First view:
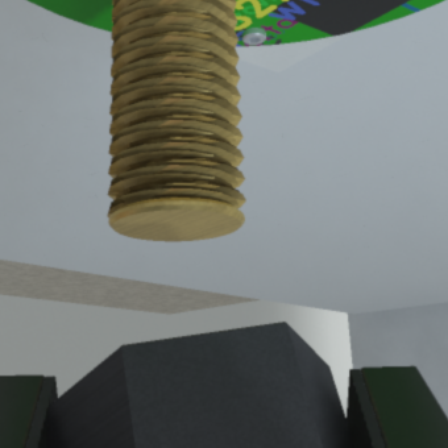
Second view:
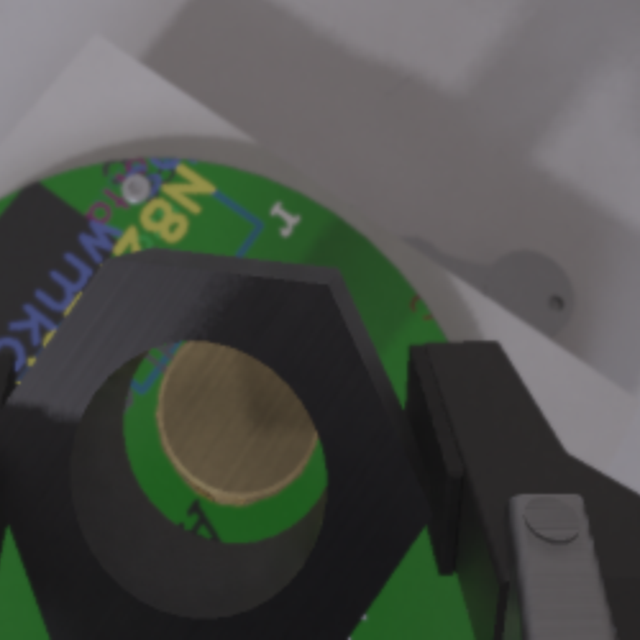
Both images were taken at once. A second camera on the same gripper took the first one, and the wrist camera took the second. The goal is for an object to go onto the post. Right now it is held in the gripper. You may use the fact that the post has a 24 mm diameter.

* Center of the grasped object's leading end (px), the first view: (190, 386)
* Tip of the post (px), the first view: (176, 226)
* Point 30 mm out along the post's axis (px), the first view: (179, 417)
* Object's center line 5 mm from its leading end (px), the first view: (197, 419)
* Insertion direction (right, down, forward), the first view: [-0.02, -0.93, 0.36]
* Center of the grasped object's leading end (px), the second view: (228, 427)
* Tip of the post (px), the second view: (239, 407)
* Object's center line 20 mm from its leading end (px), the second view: (196, 475)
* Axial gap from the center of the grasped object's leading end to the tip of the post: 26 mm
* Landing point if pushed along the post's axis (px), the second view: (226, 442)
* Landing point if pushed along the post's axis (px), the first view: (187, 219)
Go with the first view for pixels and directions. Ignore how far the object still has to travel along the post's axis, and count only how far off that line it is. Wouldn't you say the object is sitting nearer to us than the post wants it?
Yes
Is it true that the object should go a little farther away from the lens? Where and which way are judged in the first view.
Yes
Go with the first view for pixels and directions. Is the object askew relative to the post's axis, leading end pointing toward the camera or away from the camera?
Away
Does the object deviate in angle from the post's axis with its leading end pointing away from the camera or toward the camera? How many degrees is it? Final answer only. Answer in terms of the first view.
Away, 17 deg
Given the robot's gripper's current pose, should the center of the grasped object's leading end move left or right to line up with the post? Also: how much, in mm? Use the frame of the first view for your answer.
Left, 2 mm
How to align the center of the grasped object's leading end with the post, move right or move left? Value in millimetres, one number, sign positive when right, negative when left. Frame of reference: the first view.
-2
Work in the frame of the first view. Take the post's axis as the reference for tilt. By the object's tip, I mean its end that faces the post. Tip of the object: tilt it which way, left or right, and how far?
10° to the right
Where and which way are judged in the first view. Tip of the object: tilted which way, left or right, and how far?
10° to the left
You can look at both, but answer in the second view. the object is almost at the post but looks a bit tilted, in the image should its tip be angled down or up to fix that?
its tip should be angled down.
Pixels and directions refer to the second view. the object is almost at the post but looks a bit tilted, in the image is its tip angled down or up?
its tip is angled up.
